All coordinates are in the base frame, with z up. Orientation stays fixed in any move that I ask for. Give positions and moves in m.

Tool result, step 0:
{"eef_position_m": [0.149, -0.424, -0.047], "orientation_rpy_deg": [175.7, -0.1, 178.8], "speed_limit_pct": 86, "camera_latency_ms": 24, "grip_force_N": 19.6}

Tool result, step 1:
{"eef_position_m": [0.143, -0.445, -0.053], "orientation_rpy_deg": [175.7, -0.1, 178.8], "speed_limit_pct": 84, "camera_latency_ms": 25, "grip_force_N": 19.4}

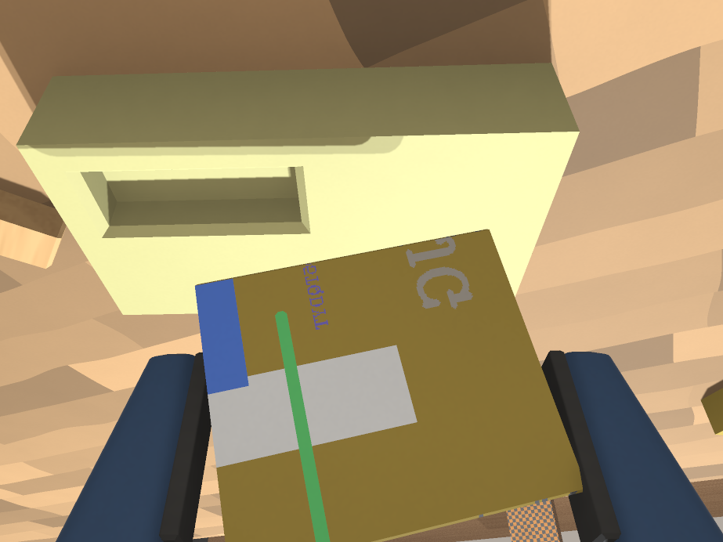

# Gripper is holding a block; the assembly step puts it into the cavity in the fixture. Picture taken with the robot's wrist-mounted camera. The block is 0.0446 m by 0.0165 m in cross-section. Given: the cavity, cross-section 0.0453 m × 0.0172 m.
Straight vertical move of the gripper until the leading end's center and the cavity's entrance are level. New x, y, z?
[0.143, -0.445, -0.085]
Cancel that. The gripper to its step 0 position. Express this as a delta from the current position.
[0.006, 0.021, 0.006]
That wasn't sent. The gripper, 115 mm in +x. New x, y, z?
[0.258, -0.445, -0.053]
